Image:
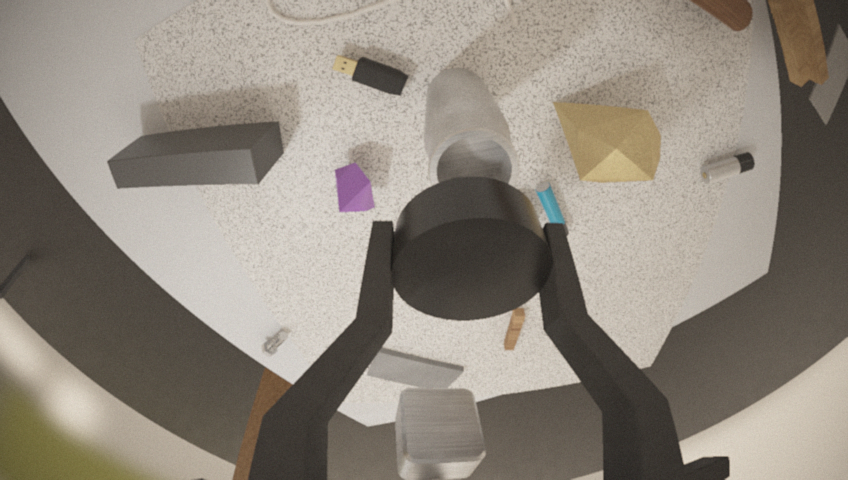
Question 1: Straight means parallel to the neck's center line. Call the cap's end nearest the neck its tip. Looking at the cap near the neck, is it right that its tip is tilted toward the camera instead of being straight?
Yes

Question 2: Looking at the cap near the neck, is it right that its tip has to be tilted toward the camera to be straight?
No

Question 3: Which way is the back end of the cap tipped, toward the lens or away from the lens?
Away from the lens

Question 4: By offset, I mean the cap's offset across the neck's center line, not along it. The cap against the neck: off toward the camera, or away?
toward the camera

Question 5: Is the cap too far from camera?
No

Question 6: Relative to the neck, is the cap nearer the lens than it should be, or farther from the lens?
Nearer

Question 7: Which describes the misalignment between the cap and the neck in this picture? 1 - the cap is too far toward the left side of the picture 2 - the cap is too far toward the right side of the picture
1

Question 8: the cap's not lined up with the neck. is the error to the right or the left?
to the left
